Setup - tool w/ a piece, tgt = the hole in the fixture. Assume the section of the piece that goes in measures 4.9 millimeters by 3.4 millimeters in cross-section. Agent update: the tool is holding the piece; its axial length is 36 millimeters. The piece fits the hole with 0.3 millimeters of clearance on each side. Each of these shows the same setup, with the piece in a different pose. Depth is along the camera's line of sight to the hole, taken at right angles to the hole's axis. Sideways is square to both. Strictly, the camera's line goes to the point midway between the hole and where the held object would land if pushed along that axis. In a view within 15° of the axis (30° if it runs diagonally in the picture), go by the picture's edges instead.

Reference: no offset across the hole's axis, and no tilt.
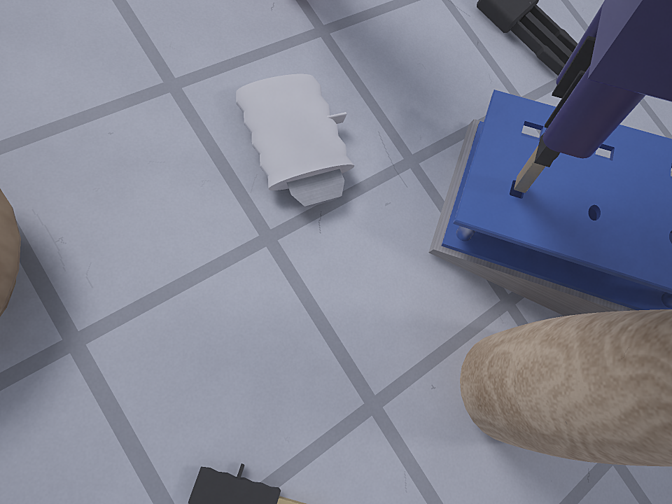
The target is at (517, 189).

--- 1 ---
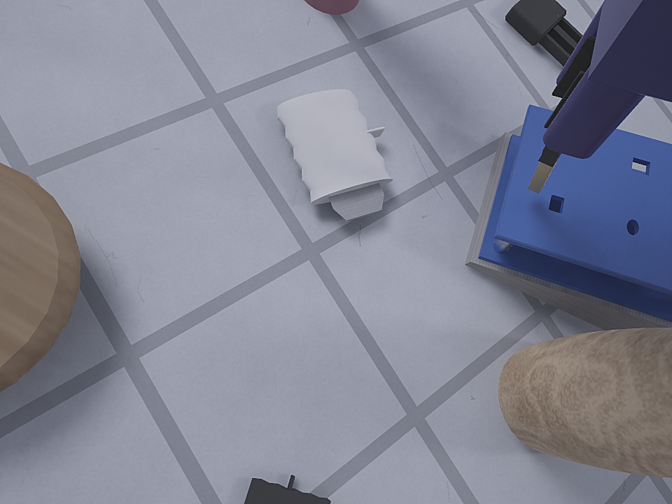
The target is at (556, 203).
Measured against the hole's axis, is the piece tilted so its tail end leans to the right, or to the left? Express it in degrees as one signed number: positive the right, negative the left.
-7
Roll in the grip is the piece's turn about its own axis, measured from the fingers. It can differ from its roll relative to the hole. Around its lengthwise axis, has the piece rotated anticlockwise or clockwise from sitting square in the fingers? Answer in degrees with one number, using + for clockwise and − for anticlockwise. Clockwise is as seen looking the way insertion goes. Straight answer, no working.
16
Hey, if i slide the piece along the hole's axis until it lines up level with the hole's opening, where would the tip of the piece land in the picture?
(528, 196)
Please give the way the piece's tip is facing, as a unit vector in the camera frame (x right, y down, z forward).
[0.15, 0.39, 0.91]
